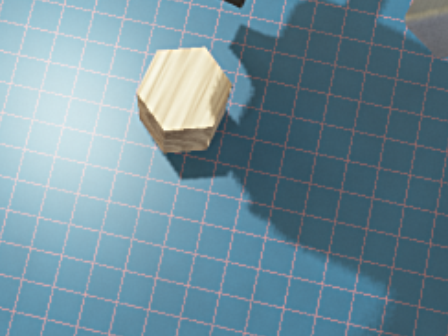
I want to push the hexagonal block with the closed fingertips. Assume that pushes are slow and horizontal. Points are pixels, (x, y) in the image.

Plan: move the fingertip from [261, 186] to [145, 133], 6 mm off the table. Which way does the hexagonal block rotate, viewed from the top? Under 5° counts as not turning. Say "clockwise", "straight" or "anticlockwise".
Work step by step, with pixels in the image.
In the image, it goes mostly left.
The center of mass is at [183, 102]. Projected to the push's height, it's at [182, 111].
The push's line passes below the center of mass.
Pushing left, below the center of mass, turns it clockwise.
Answer: clockwise
